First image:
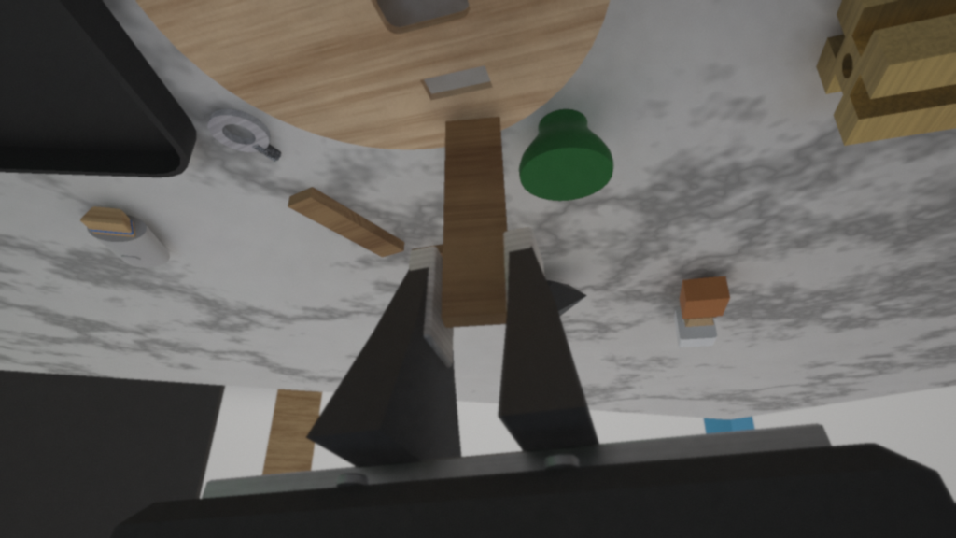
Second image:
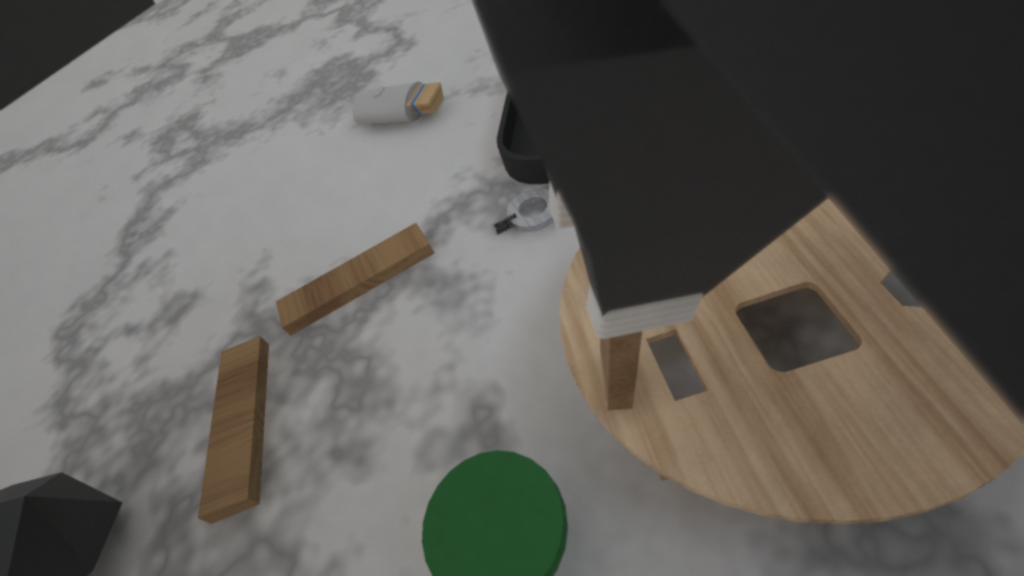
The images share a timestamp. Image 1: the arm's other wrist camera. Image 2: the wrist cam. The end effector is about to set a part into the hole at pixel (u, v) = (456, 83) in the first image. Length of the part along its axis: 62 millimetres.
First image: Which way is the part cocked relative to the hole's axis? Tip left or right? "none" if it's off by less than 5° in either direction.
none
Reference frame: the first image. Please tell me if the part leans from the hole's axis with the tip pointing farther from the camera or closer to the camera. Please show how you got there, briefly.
If it were straight, the part would be seen about 50° from end-on
It's seen about 42° from end-on
Its tail end leans 50 - 42 = 8° closer to the camera, so its tip points farther from the camera
Final answer: Farther
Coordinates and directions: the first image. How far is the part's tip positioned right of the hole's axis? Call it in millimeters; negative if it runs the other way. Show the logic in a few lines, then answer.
Tip at x=473, y=126, hole at x=456, y=83
Gap along the axis ≈ 2.5 mm
Pushed straight in, it lands at x=473, y=119
Its miss has a component of 18.4 px right
Scale that way ≈ 3.58 px/mm
Offset = 18.4 / 3.58 = 5.1 mm
Final answer: +5.1
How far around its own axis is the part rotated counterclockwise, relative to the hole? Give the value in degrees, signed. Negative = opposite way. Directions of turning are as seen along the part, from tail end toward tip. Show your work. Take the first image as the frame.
Across its tip, its midline runs from x=446, y=128 to x=500, y=124
Matched to the hole, that would run from x=448, y=132 to x=499, y=119
So it's rolled about 12° clockwise
Final answer: -12
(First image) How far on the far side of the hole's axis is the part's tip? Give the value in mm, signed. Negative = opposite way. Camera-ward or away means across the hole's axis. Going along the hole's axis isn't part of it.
+13.6
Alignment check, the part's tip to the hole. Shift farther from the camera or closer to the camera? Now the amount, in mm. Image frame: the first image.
13.6 mm closer
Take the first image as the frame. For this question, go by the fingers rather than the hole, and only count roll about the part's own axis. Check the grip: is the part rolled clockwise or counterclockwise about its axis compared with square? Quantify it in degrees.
11° clockwise
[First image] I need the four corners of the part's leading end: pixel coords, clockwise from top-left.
x=445, y=121, x=500, y=116, x=501, y=131, x=448, y=135
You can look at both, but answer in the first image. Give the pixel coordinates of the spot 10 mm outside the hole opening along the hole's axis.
x=455, y=113
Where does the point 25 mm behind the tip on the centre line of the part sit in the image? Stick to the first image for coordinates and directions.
x=475, y=192
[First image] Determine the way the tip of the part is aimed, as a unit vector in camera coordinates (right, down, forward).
[-0.02, -0.85, 0.53]
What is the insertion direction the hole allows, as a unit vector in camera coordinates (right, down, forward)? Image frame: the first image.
[0.02, -0.91, 0.41]
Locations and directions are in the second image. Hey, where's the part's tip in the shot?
x=615, y=378
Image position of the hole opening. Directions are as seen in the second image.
x=675, y=363
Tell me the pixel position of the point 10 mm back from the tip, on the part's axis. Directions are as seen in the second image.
x=616, y=357
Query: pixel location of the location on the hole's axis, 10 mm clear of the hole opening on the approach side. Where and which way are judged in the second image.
x=673, y=340
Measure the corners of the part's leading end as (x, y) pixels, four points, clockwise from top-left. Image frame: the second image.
x=599, y=349, x=622, y=348, x=632, y=408, x=607, y=410
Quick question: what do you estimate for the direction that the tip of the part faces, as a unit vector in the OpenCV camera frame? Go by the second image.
[0.13, 0.59, 0.79]
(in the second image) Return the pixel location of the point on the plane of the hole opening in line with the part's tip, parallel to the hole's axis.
x=616, y=383
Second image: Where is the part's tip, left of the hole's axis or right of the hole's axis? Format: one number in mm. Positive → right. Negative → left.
-14.1
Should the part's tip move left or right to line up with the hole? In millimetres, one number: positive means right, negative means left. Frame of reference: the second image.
+14.1
